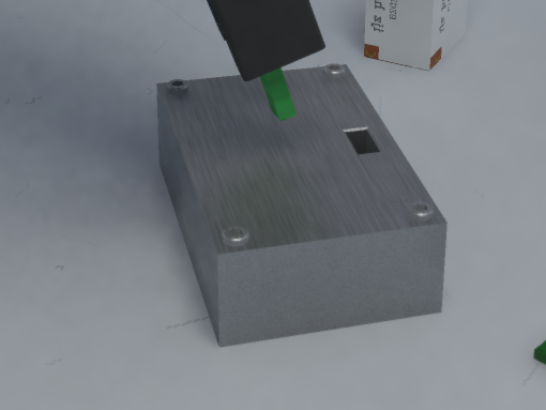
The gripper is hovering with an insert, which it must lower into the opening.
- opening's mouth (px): (362, 140)
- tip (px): (284, 114)
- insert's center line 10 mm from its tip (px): (273, 80)
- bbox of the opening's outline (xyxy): [344, 127, 380, 153]
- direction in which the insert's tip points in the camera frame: [0.29, 0.93, 0.23]
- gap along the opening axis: 10.6 mm
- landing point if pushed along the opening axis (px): (284, 147)
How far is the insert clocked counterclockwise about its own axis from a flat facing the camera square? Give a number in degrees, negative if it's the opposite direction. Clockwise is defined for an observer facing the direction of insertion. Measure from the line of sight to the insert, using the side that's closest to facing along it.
7
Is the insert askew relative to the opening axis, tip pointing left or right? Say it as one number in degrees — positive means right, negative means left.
19
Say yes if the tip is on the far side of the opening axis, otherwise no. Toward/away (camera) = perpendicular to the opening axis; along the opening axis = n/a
no
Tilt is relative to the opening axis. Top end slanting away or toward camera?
away
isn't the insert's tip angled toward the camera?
yes
